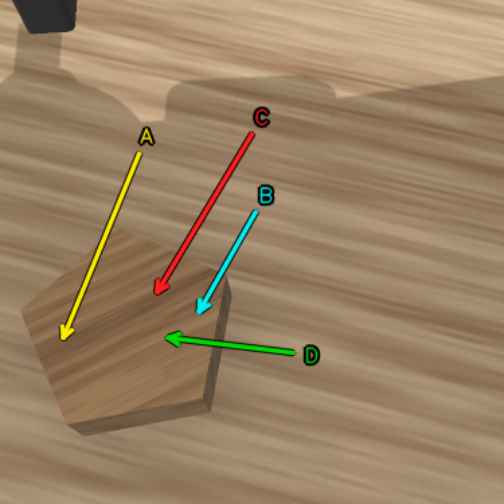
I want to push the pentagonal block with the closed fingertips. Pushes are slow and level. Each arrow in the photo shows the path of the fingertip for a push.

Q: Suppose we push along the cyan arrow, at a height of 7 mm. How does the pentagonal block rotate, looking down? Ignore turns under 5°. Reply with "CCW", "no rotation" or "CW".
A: CW
